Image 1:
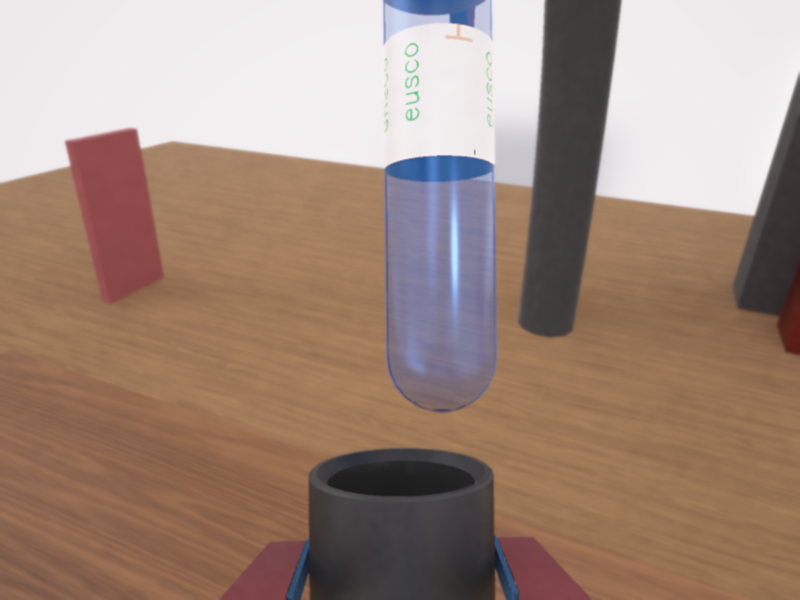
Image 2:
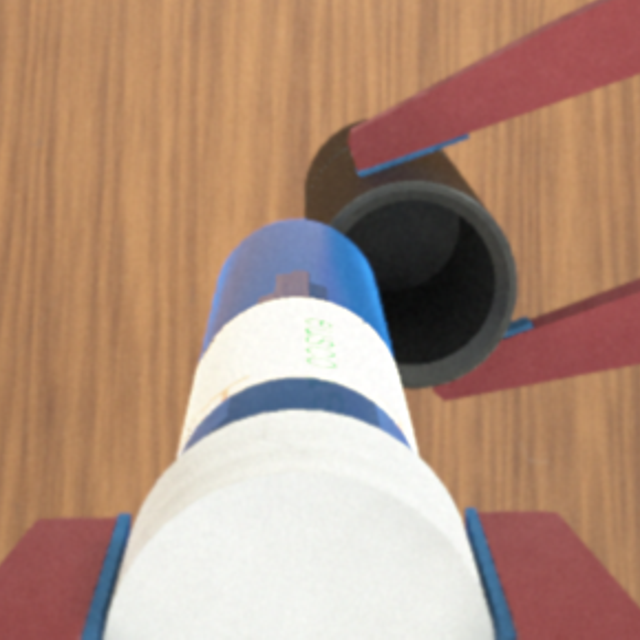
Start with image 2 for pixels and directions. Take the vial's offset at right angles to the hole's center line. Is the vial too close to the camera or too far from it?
Too close
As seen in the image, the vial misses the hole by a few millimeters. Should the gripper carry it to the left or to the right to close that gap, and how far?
To the right, 16.9 mm
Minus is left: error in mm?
-16.9 mm
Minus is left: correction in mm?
16.9 mm
